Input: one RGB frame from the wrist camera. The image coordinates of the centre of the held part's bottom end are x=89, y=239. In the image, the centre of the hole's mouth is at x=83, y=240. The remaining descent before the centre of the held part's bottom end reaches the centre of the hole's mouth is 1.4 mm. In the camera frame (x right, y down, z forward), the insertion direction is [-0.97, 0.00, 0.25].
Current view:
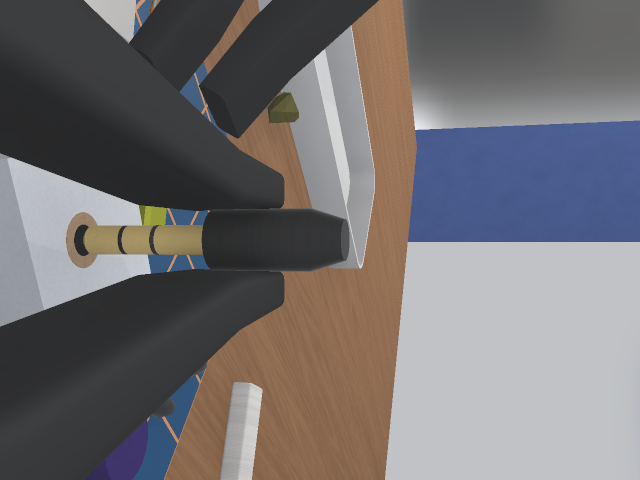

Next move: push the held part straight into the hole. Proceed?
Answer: Yes. It's lined up and straight, so guide it straight in.
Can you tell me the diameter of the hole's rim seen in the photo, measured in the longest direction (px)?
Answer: 32
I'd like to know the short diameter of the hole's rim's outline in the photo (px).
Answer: 19
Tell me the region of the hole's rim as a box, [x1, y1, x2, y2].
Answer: [73, 224, 92, 256]
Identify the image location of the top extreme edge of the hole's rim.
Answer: x=83, y=224
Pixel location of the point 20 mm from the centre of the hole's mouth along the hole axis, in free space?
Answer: x=165, y=240
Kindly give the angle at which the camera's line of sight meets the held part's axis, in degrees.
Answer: 56.1
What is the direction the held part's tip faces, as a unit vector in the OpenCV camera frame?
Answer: [-0.97, 0.00, 0.25]
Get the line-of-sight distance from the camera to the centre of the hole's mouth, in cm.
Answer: 15.3 cm
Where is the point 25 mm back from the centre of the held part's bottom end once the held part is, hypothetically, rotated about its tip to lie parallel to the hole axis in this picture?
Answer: x=192, y=239
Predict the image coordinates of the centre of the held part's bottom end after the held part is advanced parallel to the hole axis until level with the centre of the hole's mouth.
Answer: x=83, y=239
